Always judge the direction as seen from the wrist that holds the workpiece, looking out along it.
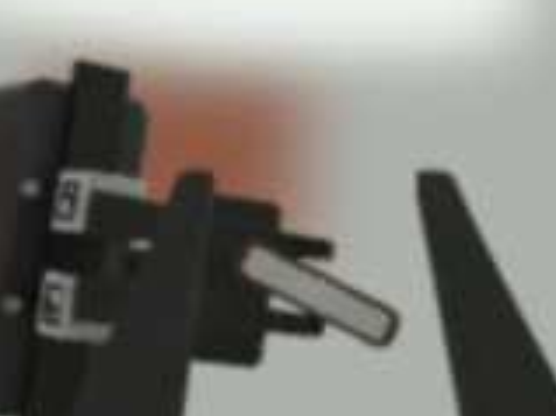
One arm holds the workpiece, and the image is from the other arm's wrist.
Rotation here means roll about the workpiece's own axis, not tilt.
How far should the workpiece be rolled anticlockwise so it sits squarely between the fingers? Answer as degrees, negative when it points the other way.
-19
